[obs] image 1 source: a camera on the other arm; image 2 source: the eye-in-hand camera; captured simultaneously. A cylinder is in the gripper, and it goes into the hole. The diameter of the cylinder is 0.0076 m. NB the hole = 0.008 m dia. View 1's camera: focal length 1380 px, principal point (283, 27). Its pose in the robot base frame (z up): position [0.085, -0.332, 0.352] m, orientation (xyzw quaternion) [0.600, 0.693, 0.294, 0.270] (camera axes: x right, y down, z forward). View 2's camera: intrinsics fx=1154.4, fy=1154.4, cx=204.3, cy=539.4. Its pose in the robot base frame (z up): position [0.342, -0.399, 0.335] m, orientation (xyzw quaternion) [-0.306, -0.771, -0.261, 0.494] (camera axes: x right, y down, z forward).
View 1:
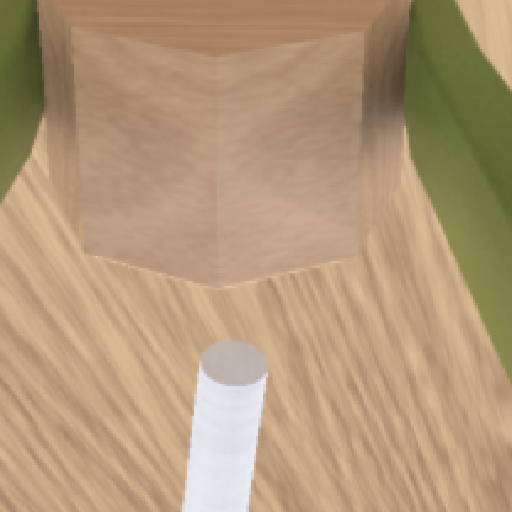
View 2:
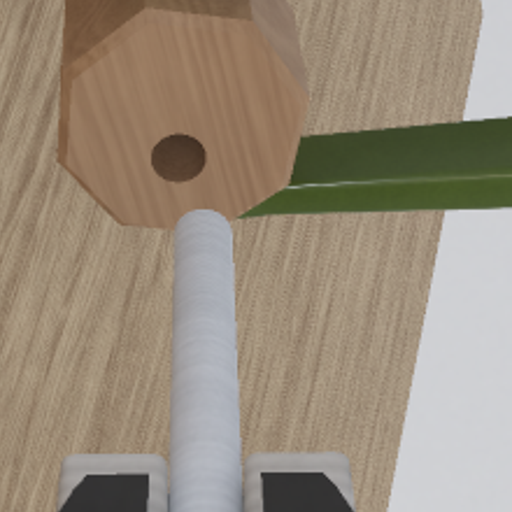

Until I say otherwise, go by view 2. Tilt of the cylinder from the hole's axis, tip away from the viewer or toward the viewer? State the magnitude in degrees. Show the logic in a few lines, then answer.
If it were straight, the cylinder would be seen about 38° from end-on
It's seen about 32° from end-on
Its tail end leans 38 - 32 = 6° toward the viewer, so its tip points away from the viewer
Final answer: 6 degrees away
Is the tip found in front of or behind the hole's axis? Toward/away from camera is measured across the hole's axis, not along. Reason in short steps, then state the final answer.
View 2: tip at (203, 235), hole at (178, 158)
View 1: tip at (234, 363), hole at (257, 185)
Let g be the gap along the axis, d the offset away from view 2's camera, and s the offset to the right in view 2
s ≈ 2.5 mm
In view 2 it looks 9.6 mm out along the axis: 0.56 g + 0.83 d - 0.01 s = 9.6
In view 1 it looks 19.8 mm out along the axis: 0.84 g - 0.09 d + 0.53 s = 19.8
Solving: g = 21.7 mm, d = -3.0 mm
Final answer: in front
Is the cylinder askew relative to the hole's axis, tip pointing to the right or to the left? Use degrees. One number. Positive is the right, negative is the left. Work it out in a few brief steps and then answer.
Tip at (203, 235)
30 mm back along its center line: (204, 382)
If it were straight, that would be at (216, 401)
The difference has a component of 11.2 px to the left
At about 8.83 px/mm, that's 11.2 / 8.83 = 1.3 mm
Its tail end leans asin(1.3 / 30) = 2° that way, so its tip points to the right
Final answer: +2
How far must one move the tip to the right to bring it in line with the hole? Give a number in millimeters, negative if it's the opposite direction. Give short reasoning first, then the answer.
Tip at (203, 235), hole at (178, 158)
Gap along the axis ≈ 21.5 mm
Pushed straight in, it lands at (195, 138)
Its miss has a component of 17.9 px to the right
Scale that way ≈ 7.02 px/mm
Offset = 17.9 / 7.02 = 2.5 mm
Final answer: -2.5
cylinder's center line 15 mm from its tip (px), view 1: (221, 462)
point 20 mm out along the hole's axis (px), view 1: (257, 335)
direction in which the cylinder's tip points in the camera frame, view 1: [0.12, -0.88, -0.46]
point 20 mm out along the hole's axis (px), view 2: (184, 247)
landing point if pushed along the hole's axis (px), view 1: (233, 200)
